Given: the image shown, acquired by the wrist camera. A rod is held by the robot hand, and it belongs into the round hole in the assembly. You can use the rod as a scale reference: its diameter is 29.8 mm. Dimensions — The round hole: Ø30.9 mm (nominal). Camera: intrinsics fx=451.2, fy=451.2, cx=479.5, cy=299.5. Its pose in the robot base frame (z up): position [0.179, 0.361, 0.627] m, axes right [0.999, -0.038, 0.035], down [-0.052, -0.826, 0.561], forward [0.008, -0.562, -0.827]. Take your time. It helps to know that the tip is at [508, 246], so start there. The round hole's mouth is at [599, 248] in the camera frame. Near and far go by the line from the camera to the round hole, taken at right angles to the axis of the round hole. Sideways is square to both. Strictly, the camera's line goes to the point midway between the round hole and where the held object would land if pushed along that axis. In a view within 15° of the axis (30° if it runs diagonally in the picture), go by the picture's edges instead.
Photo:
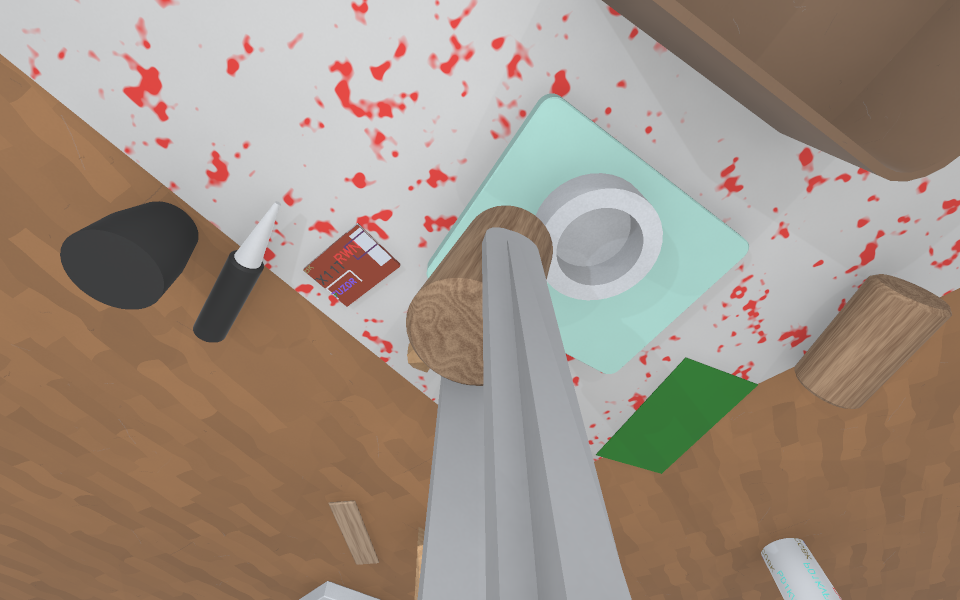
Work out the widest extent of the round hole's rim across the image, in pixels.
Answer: 90 px
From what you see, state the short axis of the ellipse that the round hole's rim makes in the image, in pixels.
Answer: 73 px
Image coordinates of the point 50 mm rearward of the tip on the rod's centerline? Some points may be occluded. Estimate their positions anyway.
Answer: [470, 325]
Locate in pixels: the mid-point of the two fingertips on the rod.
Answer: [487, 286]
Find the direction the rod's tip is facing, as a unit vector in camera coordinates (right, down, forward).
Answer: [0.24, -0.48, 0.84]
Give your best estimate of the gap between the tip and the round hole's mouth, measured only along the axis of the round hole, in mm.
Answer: 6.9 mm
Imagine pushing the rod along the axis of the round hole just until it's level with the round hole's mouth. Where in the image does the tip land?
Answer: [507, 237]
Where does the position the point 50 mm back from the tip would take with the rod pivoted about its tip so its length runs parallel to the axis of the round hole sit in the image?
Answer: [526, 342]
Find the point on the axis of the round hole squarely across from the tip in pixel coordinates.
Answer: [604, 258]
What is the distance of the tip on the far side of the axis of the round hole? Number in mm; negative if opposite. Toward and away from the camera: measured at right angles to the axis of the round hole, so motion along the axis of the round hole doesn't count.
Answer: -17.5
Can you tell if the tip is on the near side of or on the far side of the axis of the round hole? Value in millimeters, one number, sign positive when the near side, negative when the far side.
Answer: 17.5
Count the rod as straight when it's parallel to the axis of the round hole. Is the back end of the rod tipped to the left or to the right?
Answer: left
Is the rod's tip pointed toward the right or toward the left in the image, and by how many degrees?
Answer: Toward the right, 12.7°
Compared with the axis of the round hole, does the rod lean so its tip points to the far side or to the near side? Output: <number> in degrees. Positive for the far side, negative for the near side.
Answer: 10.6
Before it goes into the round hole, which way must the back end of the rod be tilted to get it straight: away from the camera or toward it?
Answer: The back end must be tilted 10.6° away from the camera.
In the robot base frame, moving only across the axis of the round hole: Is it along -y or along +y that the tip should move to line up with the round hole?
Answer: -y
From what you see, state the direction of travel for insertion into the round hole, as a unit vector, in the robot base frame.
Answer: [0.00, 0.00, -1.00]
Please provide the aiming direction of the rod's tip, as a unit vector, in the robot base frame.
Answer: [0.27, -0.09, -0.96]
